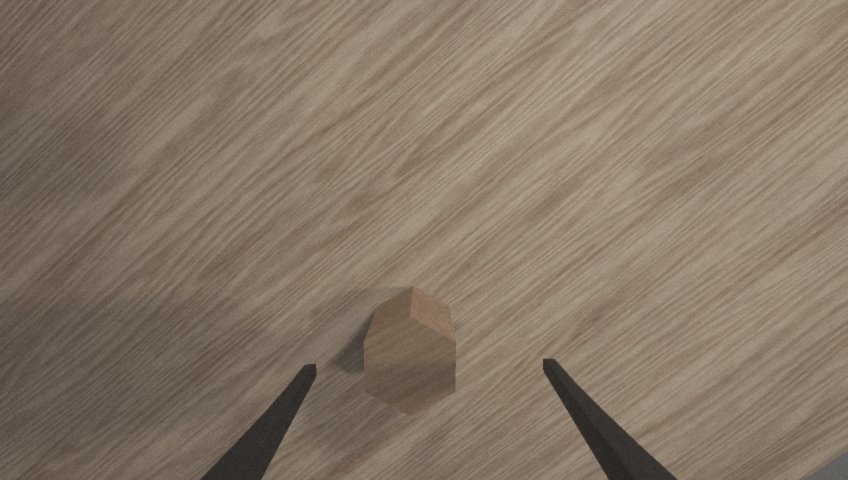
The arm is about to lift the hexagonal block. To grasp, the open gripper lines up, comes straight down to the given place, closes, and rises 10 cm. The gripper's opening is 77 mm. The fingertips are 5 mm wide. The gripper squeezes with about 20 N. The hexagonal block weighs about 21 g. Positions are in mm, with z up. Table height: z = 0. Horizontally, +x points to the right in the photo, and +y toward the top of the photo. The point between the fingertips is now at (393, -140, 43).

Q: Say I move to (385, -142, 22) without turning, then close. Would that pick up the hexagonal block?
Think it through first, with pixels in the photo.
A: Open fingertips: (312, 348) and (507, 343)
Their height above the table: 22 mm
Way in: clear.
The fingers overlap it by 19 mm from their tips.
Width at the pads: 31 mm
Once gripped, the pads press on it head-on.
Weight: about 21 g
Center of mass: (411, 343), 1 mm horizontally from the middle of where it's gripped
The pads can hold that.
Answer: Yes.

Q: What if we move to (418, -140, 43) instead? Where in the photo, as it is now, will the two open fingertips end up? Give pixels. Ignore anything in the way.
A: (391, 369) and (617, 364)

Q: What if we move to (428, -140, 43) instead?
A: (420, 369) and (647, 364)

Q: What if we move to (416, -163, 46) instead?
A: (384, 436) and (610, 431)

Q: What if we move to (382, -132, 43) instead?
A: (284, 346) and (512, 340)
